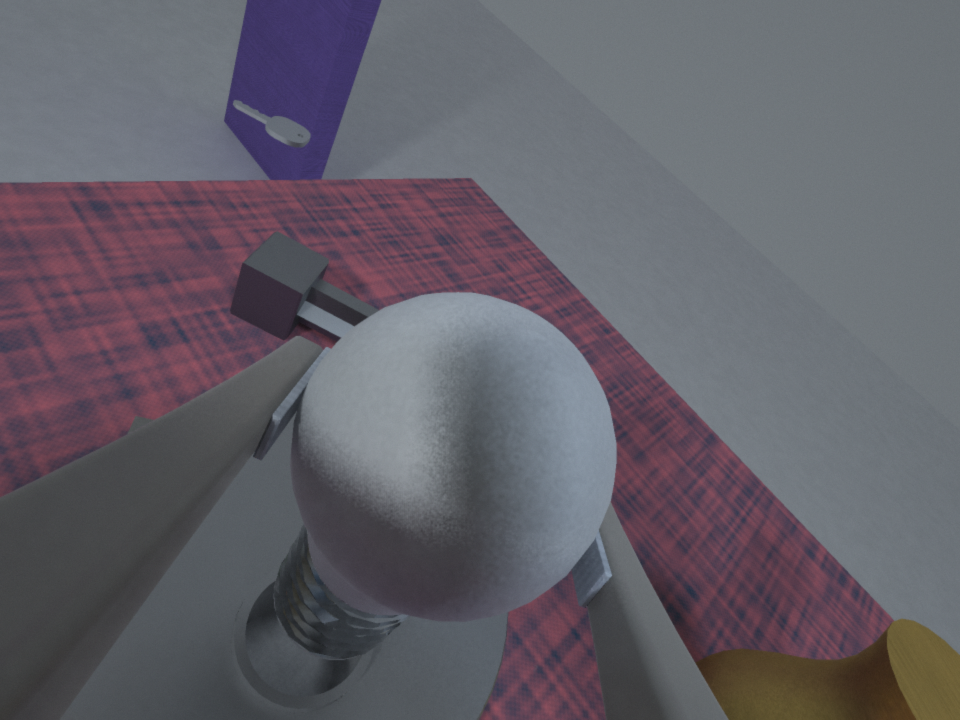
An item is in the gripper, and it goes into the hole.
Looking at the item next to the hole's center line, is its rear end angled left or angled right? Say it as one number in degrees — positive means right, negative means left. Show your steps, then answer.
Leading end at (337, 594)
50 mm back along its center line: (442, 465)
If it were straight, that would be at (440, 463)
The difference has a component of 2.5 px right
At about 6.53 px/mm, that's 2.5 / 6.53 = 0.4 mm
Its rear end leans asin(0.4 / 50) = 0° that way
Answer: 0
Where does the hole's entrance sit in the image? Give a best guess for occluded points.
(308, 629)
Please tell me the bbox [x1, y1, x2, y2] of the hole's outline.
[245, 570, 366, 696]
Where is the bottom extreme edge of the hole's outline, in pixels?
(295, 695)
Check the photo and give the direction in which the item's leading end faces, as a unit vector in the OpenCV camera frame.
[-0.47, 0.63, 0.63]
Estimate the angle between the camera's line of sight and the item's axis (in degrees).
26 degrees
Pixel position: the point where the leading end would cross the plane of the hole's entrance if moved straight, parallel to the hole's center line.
(309, 628)
